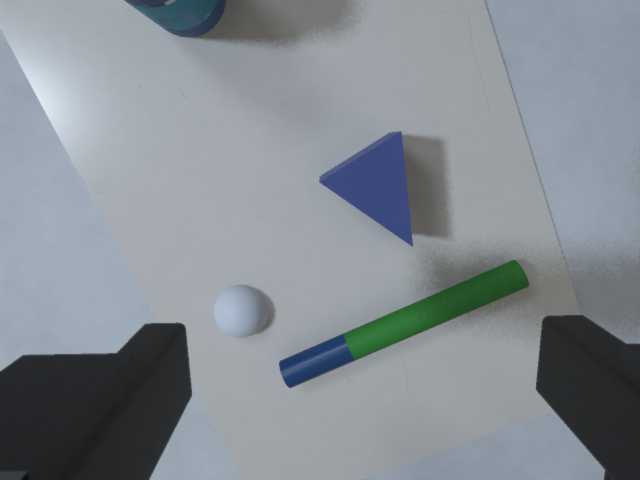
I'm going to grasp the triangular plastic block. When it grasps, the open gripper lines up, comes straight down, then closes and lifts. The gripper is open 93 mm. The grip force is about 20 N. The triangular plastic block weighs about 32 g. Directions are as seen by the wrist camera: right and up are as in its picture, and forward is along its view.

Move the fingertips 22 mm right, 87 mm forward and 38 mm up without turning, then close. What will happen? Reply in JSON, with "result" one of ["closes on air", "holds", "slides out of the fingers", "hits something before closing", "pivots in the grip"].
{"result": "holds"}

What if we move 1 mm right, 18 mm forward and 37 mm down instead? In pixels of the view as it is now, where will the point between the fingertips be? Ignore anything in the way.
(361, 459)

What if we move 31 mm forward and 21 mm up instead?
(353, 270)

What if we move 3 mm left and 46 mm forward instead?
(343, 323)

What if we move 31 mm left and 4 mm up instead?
(246, 340)
